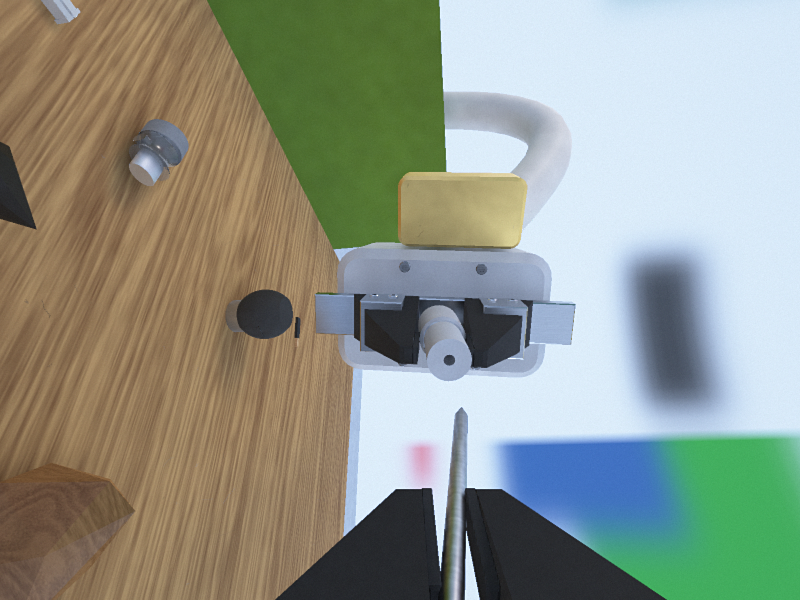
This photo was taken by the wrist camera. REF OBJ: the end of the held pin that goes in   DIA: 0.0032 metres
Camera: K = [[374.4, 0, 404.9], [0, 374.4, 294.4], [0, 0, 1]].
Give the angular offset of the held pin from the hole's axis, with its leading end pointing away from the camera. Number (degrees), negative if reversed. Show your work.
Leading end at (461, 407)
30 mm back along its center line: (457, 487)
If it were straight, that would be at (487, 494)
The difference has a component of 12.7 px toward the camera
At about 5.19 px/mm, that's 12.7 / 5.19 = 2.4 mm
Its back end leans asin(2.4 / 30) = 5° that way, so its leading end points away from the camera
Answer: +5
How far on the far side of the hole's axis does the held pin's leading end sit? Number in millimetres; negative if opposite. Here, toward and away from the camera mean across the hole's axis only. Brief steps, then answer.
Leading end at (461, 407), hole at (449, 360)
Gap along the axis ≈ 21.3 mm
Pushed straight in, it lands at (451, 373)
Its miss has a component of 13.6 px away from the camera
Scale that way ≈ 3.11 px/mm
Offset = 13.6 / 3.11 = 4.4 mm
Answer: +4.4
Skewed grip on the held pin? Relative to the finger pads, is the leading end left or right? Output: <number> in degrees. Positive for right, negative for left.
+10
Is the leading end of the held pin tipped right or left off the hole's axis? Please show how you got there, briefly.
Leading end at (461, 407)
30 mm back along its center line: (457, 487)
If it were straight, that would be at (487, 494)
The difference has a component of 26.6 px left
At about 5.88 px/mm, that's 26.6 / 5.88 = 4.5 mm
Its back end leans asin(4.5 / 30) = 9° that way, so its leading end points right
Answer: right
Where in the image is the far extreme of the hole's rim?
(451, 365)
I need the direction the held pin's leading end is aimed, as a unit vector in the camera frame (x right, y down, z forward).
[0.17, -0.16, 0.97]
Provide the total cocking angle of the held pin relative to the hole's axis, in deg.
10°
